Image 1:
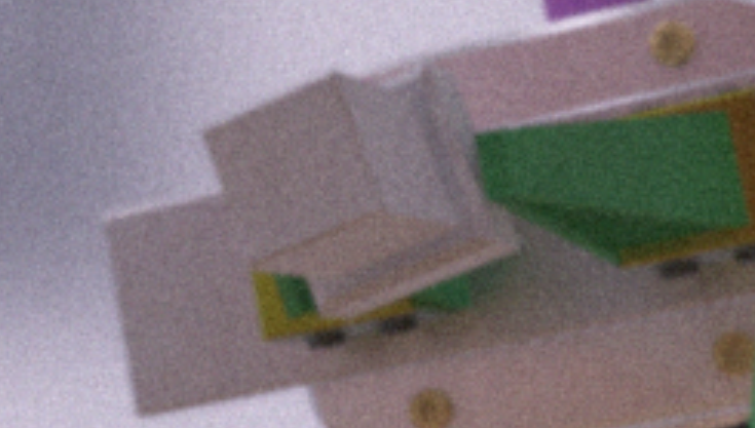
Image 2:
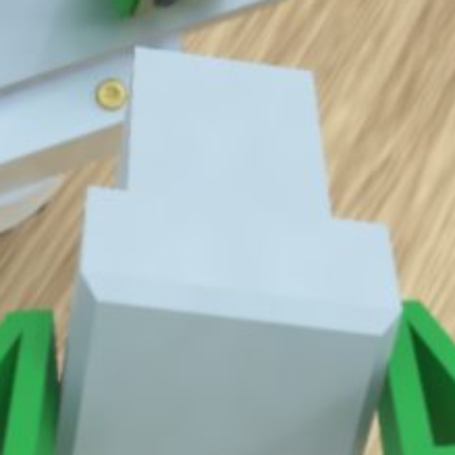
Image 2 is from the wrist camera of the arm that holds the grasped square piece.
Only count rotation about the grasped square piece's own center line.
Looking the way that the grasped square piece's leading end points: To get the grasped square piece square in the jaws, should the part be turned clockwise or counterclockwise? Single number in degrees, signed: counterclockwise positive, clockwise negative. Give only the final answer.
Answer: 10
